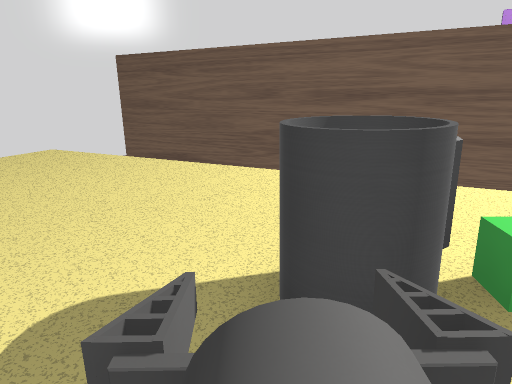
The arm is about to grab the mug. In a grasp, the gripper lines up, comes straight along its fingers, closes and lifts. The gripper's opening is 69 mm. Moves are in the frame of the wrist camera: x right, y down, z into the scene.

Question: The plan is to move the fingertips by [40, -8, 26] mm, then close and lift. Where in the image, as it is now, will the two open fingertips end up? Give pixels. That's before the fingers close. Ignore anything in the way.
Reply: [292, 259] and [443, 256]

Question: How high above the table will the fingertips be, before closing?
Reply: 43 mm

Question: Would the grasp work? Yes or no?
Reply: No
